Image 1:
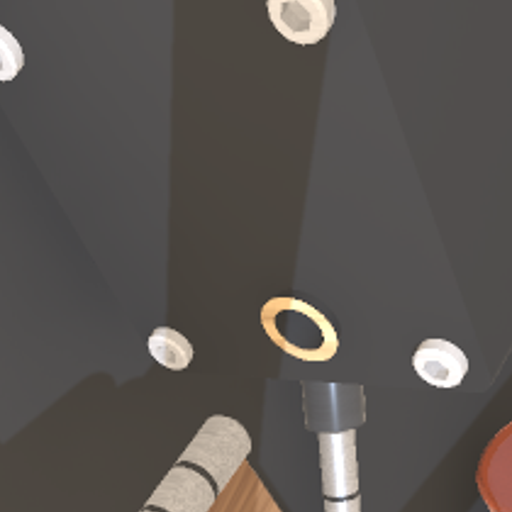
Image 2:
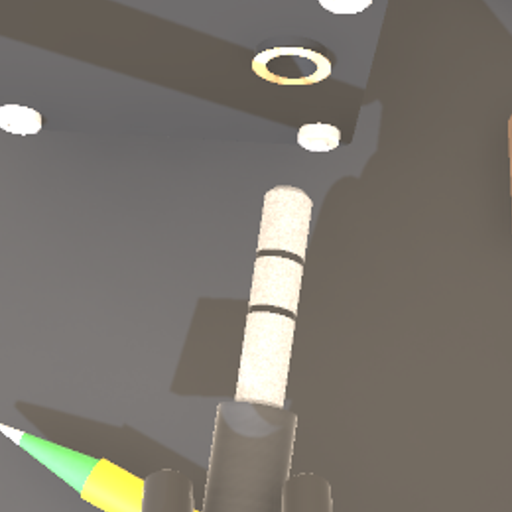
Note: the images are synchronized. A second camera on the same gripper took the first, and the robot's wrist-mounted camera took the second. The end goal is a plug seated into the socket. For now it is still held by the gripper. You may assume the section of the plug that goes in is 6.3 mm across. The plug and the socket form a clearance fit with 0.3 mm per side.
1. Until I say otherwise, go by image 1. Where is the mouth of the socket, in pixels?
(299,329)
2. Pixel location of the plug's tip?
(231,431)
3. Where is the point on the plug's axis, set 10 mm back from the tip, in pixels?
(191,487)
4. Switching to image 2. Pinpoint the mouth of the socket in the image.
(291,66)
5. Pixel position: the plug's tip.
(289,192)
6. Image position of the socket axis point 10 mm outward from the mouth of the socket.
(290,141)
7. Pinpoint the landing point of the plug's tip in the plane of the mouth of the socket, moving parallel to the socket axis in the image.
(291,68)
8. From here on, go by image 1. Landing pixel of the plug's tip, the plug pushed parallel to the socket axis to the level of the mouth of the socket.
(295,329)
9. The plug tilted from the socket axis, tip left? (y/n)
No
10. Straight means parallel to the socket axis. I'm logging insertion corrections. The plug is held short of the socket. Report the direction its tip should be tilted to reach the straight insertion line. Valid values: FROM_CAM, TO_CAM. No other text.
TO_CAM
